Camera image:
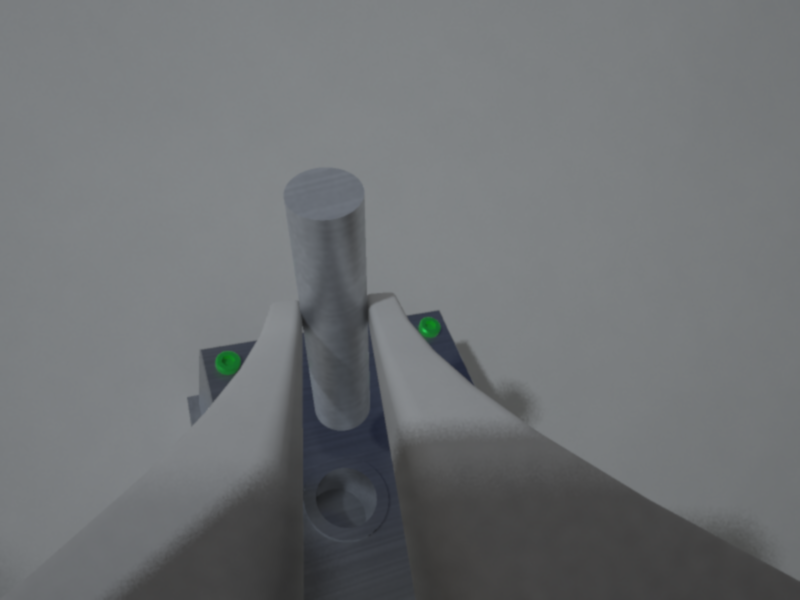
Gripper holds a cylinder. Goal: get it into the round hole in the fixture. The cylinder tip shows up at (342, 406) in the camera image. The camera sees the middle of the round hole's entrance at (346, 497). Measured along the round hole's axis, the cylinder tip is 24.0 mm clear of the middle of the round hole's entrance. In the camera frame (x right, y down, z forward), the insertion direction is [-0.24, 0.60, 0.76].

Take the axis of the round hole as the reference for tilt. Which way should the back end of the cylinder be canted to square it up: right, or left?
It should be canted right.

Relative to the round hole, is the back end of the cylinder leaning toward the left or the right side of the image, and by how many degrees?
Toward the left side, 12 degrees

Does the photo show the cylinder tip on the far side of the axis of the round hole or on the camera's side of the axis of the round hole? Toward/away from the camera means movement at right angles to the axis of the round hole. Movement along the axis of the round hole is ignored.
Far side

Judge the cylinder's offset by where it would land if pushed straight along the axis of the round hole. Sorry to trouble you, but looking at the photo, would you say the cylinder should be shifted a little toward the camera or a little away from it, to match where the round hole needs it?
toward

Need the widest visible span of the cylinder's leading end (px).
55

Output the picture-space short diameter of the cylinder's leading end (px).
47

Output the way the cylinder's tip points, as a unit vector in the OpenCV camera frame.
[-0.02, 0.65, 0.76]

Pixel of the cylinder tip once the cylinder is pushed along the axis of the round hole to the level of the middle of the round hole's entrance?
(324, 458)
